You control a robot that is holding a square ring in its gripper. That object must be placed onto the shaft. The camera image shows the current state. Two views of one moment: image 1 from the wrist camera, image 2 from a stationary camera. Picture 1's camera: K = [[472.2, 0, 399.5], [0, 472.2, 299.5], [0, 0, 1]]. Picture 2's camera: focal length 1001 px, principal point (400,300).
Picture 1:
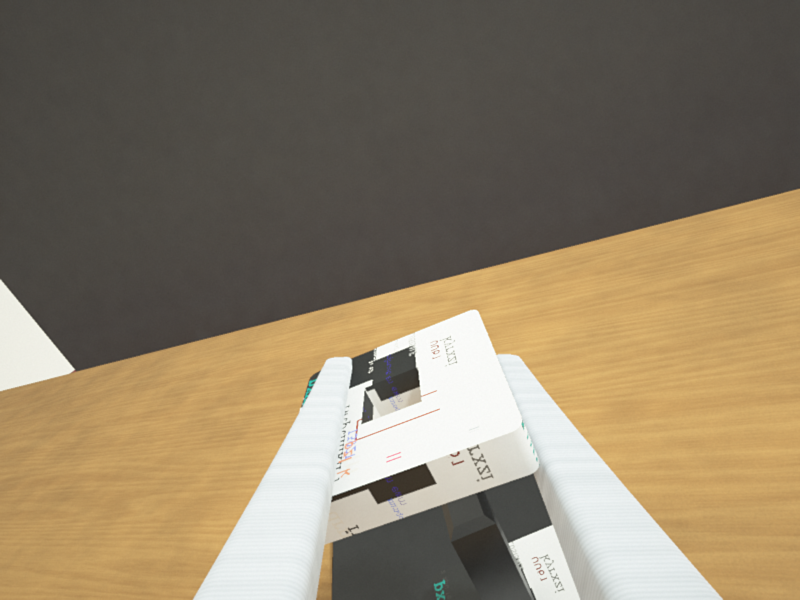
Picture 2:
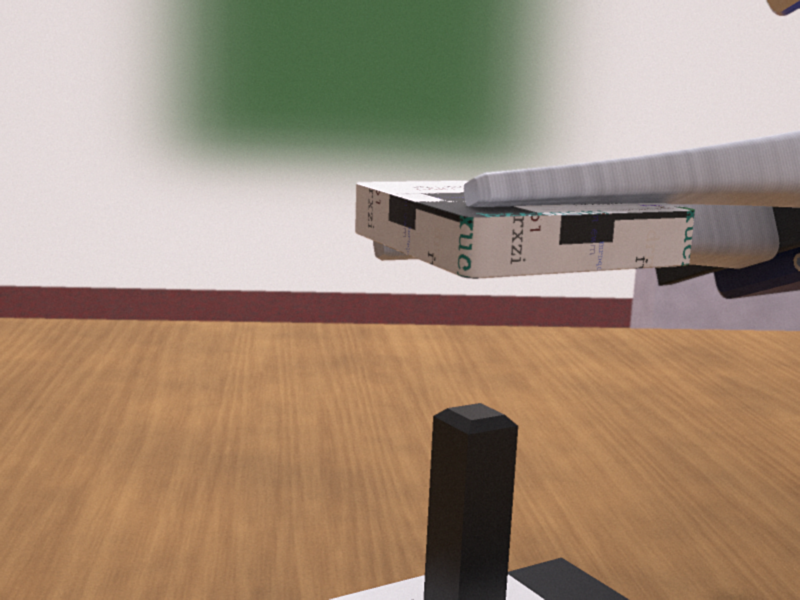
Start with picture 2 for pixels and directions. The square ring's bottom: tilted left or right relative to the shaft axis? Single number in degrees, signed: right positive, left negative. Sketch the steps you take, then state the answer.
Bottom at (513,247)
10 mm back along its center line: (516,196)
If it were straight, that would be at (517,196)
The difference has a component of 0.1 px left
At about 5.24 px/mm, that's 0.1 / 5.24 = 0.0 mm
Its back end leans asin(0.0 / 10) = 0° that way
Answer: 0

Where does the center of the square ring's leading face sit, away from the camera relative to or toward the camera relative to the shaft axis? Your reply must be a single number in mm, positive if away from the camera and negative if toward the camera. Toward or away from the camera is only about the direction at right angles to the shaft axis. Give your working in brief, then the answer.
Picture 2: bottom at (513,247), shaft at (475,411)
Picture 1: bottom at (409,428), shaft at (464,508)
Let g be the gap along the axis, d the offset away from picture 2's camera, and s the offset to the right in picture 2
s ≈ 5.3 mm
In picture 2 it looks 32.0 mm out along the axis: 0.95 g + 0.31 d = 32.0
In picture 1 it looks 19.7 mm out along the axis: 0.69 g - 0.51 d - 0.51 s = 19.7
Solving: g = 33.3 mm, d = 1.1 mm
Answer: 1.1

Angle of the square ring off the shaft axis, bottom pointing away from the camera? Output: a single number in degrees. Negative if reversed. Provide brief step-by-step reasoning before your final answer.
If it were straight, the square ring would be seen about 81° from end-on
It's seen about 80° from end-on
Its back end leans 81 - 80 = 1° toward the camera, so its bottom points away from the camera
Answer: 1

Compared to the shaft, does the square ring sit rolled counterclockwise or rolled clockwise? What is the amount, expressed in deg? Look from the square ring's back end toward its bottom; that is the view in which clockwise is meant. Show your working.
Across its bottom, its midline runs from (402,253) to (613,243)
Matched to the shaft, that would run from (408,255) to (605,241)
So it's rolled about 6° clockwise
Answer: Clockwise, 6°
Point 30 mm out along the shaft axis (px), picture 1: (422,422)
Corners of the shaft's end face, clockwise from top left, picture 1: (446,502), (475,490), (483,514), (453,527)
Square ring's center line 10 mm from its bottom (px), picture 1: (391,394)
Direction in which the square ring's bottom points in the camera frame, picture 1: [0.40, 0.84, 0.36]
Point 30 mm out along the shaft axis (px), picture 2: (485,263)
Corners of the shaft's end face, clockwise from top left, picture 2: (447,407), (480,402), (505,414), (471,420)
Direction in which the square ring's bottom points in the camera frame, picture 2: [-0.04, 0.97, 0.23]
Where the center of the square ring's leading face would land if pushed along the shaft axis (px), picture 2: (502,411)
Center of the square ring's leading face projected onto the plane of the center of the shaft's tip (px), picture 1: (460,526)
